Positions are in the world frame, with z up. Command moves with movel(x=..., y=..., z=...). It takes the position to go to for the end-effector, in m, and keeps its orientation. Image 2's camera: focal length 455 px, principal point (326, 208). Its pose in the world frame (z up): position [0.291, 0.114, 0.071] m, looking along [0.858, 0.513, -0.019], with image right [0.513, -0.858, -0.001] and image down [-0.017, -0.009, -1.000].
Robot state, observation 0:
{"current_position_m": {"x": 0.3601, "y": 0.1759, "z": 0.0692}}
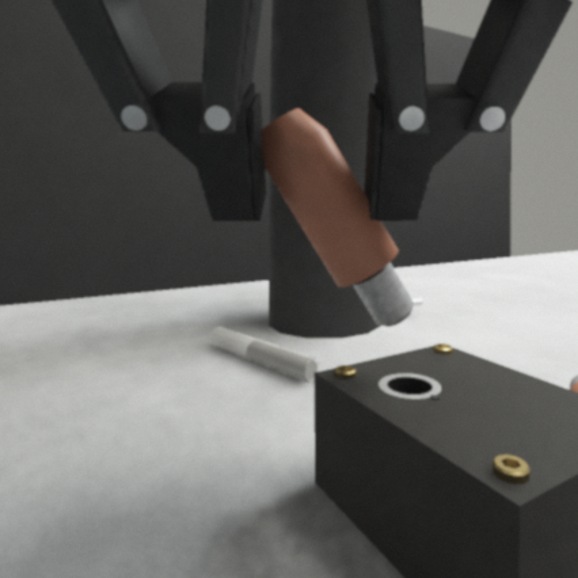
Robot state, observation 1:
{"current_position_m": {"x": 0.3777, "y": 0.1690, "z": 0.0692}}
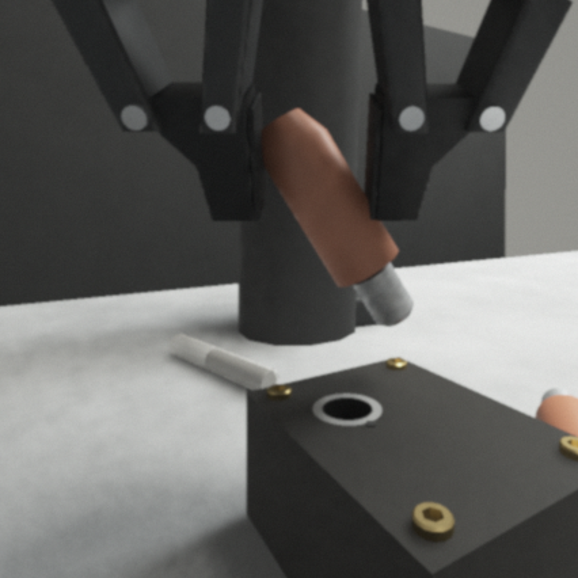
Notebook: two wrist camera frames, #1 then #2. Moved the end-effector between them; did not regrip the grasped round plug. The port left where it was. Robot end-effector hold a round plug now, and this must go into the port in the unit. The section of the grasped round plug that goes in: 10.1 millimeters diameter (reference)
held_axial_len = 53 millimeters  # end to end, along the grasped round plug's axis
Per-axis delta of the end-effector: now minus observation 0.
{"x": 0.0176, "y": -0.0069, "z": 0.0000}

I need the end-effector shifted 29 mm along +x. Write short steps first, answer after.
Now at {"x": 0.3777, "y": 0.1690, "z": 0.0692}
Move by {"x": 0.0290, "y": 0.0000, "z": 0.0000}
x: 0.3777 + 0.0290 = 0.4067
y: 0.1690 + 0.0000 = 0.1690
z: 0.0692 + 0.0000 = 0.0692
Answer: movel(x=0.4067, y=0.1690, z=0.0692)
